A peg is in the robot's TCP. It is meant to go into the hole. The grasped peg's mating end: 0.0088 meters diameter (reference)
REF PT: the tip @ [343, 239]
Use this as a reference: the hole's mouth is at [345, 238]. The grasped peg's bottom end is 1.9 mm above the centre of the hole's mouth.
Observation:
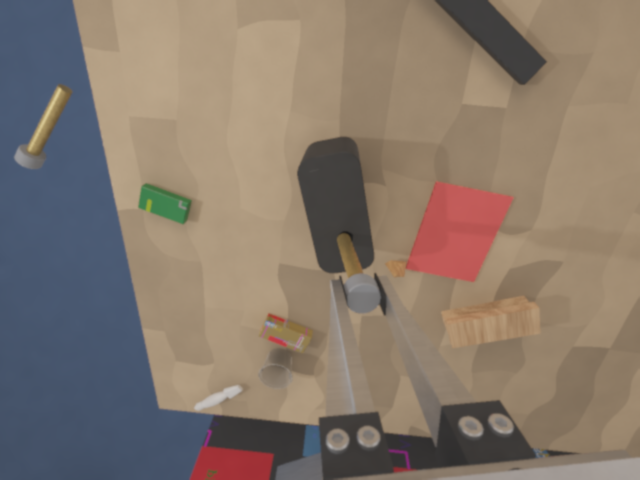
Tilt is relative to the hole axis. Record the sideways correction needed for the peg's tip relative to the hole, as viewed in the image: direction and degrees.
Right, 8°
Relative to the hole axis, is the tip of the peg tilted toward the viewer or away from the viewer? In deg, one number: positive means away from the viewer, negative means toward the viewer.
3
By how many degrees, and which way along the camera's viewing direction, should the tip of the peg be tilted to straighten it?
3° toward the camera
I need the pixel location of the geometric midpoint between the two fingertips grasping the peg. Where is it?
[357, 283]
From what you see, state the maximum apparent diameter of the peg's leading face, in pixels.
13
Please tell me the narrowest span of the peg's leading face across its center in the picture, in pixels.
12
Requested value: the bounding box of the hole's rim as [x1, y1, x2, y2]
[338, 231, 353, 244]
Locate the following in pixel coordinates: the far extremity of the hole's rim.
[345, 244]
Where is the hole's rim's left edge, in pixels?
[338, 238]
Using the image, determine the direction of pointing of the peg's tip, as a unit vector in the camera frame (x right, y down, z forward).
[-0.07, -0.39, 0.92]
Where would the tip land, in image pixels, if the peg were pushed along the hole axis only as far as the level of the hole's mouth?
[343, 238]
